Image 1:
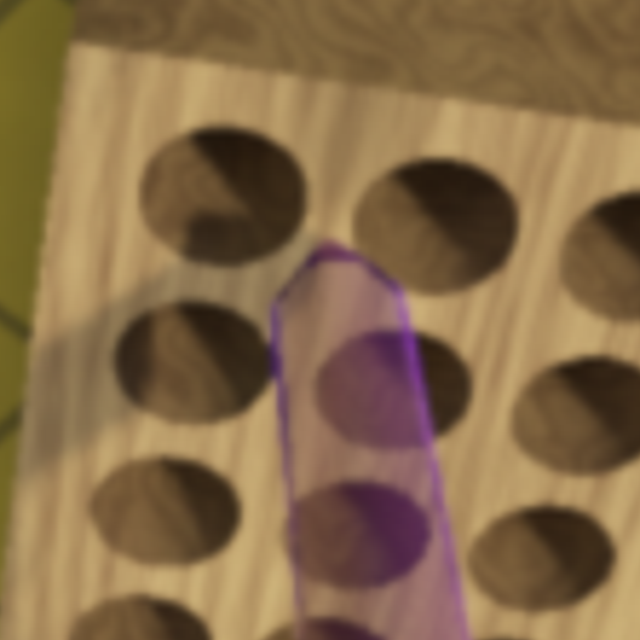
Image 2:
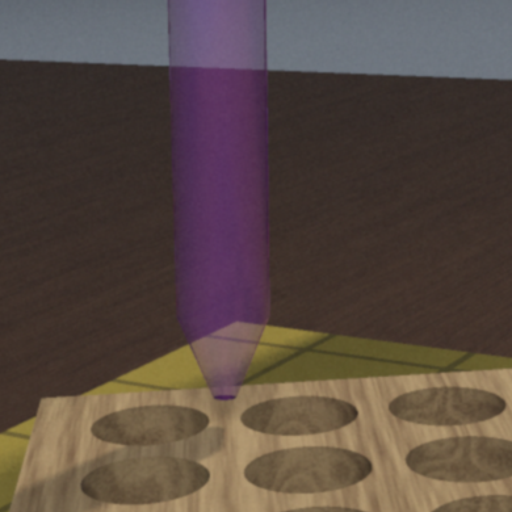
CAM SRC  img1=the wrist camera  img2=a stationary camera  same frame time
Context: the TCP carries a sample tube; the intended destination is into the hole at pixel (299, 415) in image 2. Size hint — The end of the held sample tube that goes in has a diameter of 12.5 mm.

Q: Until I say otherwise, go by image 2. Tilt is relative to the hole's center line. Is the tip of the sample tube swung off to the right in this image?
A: No.
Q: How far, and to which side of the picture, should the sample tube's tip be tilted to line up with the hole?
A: 2.7° to the right
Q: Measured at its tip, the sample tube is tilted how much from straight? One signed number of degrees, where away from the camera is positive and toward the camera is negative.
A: -5.0°
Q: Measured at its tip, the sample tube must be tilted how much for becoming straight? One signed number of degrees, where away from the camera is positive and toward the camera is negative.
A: +5.0°
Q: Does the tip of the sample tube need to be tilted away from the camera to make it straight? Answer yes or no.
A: yes
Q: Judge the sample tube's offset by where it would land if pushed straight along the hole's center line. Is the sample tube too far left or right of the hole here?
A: left
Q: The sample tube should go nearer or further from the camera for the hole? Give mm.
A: Further, 2 mm.
